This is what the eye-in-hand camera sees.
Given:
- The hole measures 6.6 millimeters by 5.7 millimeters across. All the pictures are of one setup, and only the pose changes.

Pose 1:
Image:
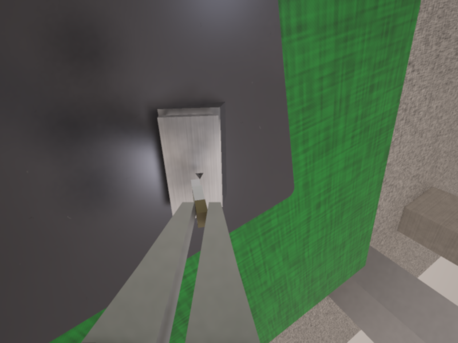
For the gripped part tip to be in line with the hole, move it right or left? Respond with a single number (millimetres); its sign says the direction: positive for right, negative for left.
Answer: 3.1
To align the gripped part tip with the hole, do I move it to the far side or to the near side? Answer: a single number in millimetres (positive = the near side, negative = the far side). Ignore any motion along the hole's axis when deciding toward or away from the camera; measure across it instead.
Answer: -0.9
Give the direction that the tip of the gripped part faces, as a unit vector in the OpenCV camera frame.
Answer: [-0.23, -0.45, 0.87]

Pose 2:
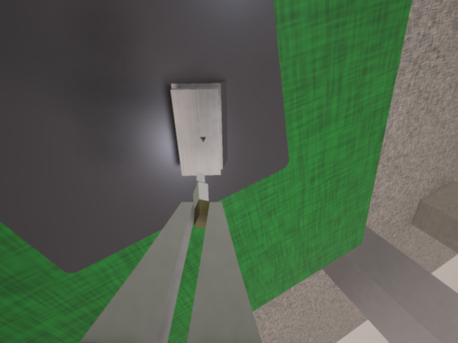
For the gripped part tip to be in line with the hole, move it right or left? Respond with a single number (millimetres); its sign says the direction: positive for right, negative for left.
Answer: -1.7
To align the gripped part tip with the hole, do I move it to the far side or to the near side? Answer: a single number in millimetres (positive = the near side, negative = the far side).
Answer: 0.1
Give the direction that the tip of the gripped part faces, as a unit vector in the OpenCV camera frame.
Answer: [-0.14, -0.58, 0.80]

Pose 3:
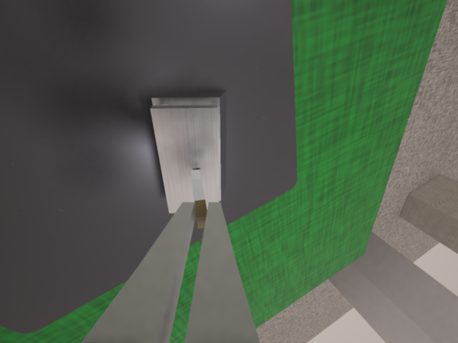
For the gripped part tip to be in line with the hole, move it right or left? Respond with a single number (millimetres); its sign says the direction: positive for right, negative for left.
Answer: 0.5
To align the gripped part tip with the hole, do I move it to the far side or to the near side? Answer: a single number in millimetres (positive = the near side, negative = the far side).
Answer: -1.6
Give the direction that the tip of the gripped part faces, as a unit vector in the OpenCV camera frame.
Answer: [-0.20, -0.64, 0.74]

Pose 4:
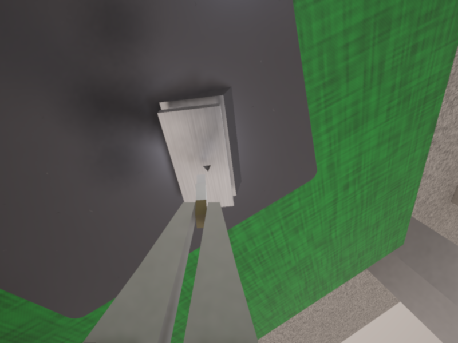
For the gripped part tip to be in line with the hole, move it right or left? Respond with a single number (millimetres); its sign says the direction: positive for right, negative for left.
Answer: 3.4
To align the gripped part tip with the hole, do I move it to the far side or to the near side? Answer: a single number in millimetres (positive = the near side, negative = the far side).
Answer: 1.2
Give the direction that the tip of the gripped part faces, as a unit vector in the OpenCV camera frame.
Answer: [-0.11, -0.55, 0.83]

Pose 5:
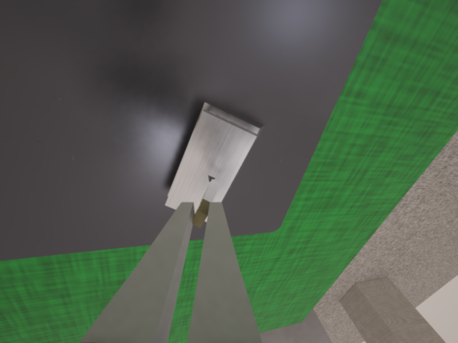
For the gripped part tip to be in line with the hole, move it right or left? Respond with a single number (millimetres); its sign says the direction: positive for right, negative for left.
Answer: -3.6
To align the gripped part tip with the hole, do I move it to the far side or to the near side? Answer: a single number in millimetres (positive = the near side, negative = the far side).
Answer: -3.6
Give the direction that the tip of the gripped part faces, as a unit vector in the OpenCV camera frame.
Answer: [0.14, -0.42, 0.90]

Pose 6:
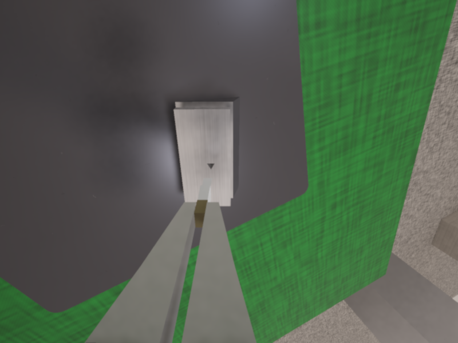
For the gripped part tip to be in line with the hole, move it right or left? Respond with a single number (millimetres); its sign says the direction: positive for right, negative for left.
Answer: 0.0
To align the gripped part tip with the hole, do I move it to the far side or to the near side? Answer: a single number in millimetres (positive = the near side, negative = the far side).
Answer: 0.0
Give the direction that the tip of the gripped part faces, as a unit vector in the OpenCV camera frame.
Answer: [0.01, -0.47, 0.88]

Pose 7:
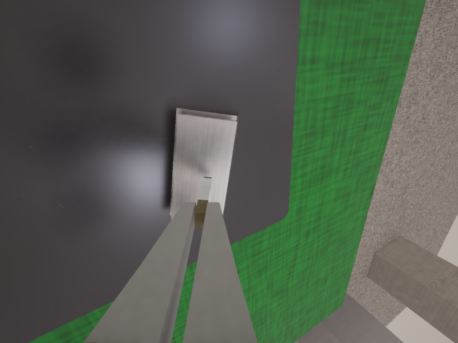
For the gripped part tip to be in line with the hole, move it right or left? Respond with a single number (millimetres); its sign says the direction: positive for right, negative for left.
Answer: -0.4
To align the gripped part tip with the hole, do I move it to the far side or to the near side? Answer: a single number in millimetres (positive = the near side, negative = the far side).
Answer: -2.4
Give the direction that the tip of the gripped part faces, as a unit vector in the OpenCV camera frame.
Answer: [0.01, -0.47, 0.88]

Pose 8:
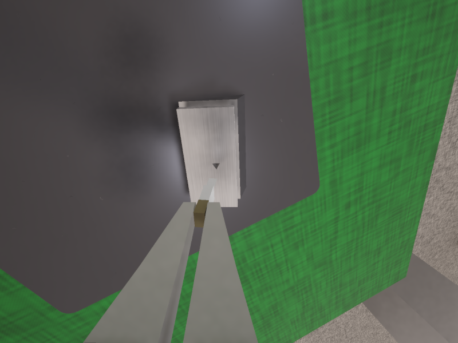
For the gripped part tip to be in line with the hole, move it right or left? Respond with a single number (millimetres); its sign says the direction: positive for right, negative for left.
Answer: -0.4
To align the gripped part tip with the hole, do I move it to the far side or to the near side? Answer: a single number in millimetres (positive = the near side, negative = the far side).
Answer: 2.1
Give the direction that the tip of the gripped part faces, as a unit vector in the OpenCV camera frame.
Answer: [0.11, -0.47, 0.88]
